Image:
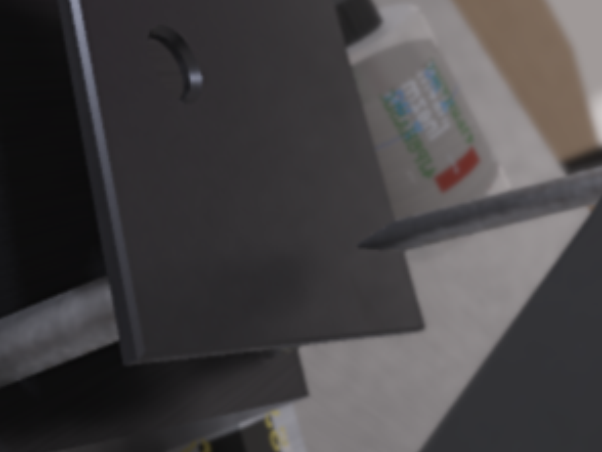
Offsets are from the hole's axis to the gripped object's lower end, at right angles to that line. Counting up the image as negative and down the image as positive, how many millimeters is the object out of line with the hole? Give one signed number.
+24 mm
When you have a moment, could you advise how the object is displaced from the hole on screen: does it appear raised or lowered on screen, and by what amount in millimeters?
Lowered, 24 mm
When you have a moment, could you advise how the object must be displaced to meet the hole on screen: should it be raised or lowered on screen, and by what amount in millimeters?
Raised, 24 mm
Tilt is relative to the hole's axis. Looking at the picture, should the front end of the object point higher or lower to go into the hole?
lower
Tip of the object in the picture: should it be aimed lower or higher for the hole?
lower
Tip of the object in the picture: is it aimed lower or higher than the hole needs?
higher
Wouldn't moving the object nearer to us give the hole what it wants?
Yes
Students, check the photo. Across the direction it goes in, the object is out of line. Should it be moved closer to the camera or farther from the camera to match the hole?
Closer
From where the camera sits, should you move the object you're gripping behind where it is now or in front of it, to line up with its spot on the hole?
In front
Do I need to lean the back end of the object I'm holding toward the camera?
No.
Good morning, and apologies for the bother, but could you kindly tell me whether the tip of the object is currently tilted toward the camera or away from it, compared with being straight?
Away
